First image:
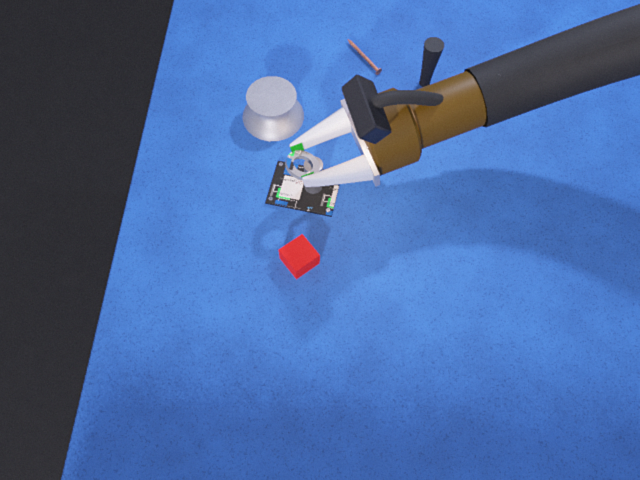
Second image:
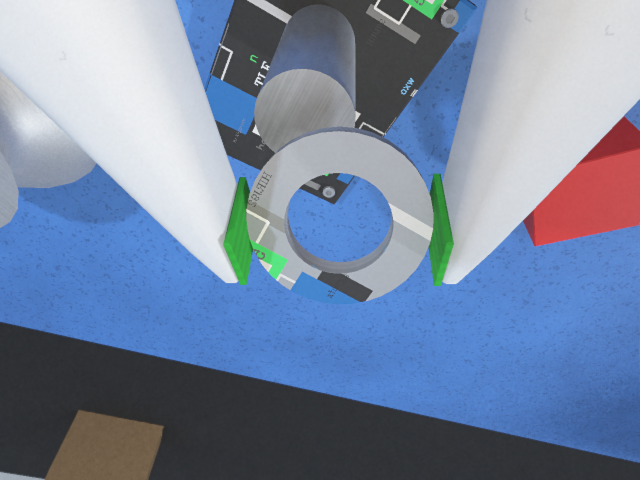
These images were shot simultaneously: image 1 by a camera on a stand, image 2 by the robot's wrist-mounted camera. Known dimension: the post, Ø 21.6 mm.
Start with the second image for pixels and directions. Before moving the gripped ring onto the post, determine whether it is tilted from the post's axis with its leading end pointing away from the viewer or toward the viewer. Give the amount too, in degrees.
18 degrees away
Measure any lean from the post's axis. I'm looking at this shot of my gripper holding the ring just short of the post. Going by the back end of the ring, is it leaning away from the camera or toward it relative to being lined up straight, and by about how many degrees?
Toward the camera, 18°
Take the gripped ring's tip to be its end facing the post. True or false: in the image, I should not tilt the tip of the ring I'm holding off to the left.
False
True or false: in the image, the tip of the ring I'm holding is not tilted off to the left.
True
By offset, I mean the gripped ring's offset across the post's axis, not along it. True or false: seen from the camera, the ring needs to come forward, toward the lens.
True
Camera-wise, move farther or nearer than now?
Nearer
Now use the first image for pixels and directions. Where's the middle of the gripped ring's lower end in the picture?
(301, 166)
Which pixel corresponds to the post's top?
(313, 164)
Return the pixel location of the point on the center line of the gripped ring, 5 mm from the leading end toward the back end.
(303, 164)
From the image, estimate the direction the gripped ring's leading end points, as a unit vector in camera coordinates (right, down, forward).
[-0.31, 0.51, 0.81]
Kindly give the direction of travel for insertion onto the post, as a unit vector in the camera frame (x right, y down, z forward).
[-0.01, 0.43, 0.90]
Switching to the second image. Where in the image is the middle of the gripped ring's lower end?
(339, 216)
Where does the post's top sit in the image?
(304, 120)
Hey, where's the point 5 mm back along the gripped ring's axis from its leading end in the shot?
(338, 225)
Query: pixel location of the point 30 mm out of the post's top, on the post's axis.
(287, 209)
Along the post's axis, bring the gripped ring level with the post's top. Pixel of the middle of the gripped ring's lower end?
(340, 180)
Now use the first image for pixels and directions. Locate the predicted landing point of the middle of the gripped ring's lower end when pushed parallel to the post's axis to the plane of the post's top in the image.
(302, 173)
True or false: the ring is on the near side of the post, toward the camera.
True
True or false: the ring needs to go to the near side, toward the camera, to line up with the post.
False
